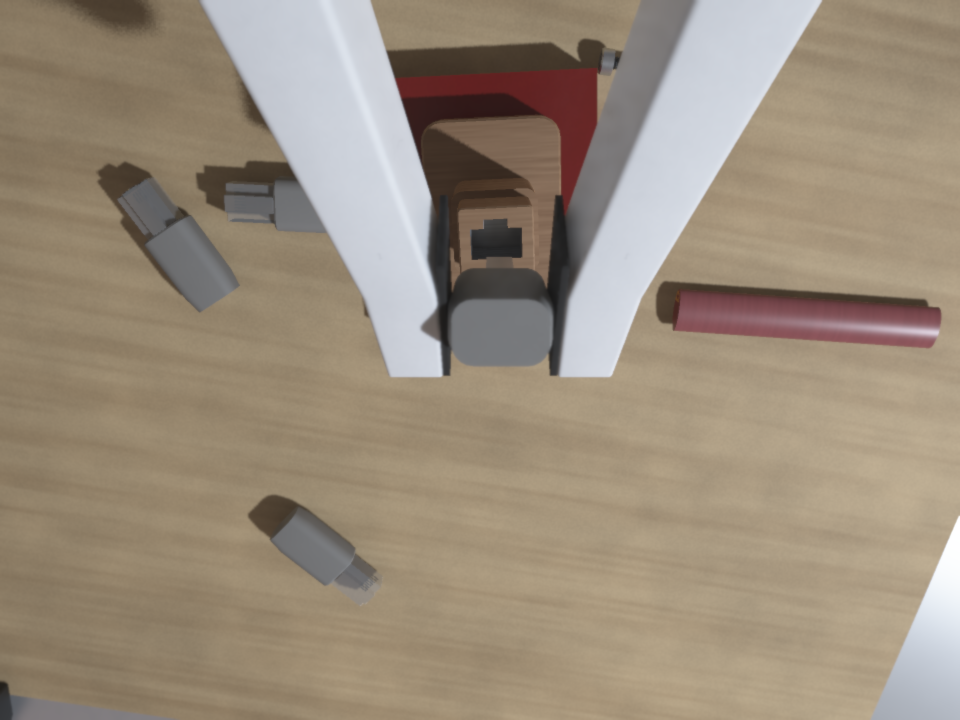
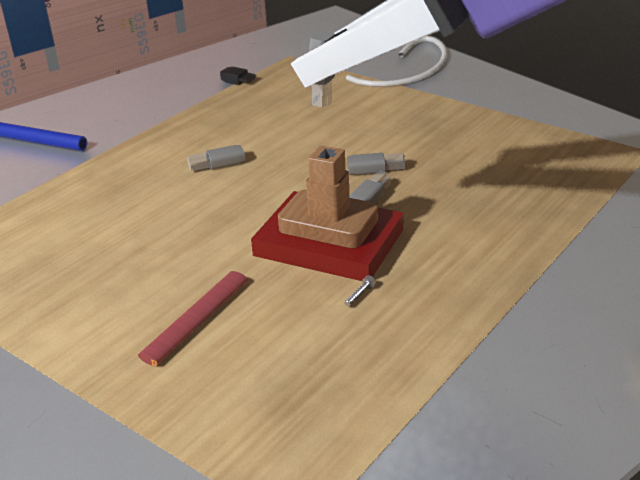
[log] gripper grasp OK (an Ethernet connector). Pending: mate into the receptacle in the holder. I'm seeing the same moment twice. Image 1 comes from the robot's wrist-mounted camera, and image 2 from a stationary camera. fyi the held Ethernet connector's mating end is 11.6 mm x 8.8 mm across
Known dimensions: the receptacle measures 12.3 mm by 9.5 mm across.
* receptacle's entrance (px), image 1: (496, 243)
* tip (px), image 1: (499, 284)
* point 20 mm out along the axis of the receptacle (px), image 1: (497, 260)
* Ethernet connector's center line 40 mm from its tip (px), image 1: (500, 330)
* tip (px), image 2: (321, 102)
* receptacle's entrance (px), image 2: (326, 153)
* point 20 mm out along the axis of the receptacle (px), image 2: (325, 124)
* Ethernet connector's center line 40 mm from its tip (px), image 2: (322, 38)
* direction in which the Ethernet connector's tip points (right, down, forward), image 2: [-0.02, 0.82, 0.57]
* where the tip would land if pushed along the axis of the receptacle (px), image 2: (323, 153)
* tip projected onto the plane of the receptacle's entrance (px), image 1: (496, 251)

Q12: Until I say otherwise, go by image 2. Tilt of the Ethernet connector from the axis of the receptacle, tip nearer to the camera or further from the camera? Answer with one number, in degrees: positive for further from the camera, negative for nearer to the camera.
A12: +1.0

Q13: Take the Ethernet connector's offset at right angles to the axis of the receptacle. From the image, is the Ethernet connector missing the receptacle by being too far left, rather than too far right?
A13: Yes

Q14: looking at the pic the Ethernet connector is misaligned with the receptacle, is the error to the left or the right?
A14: to the left

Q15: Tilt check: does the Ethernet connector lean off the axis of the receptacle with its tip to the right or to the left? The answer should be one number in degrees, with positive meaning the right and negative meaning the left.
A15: -3.3

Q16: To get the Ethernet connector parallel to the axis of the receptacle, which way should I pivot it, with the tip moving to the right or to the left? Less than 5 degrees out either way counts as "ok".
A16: ok
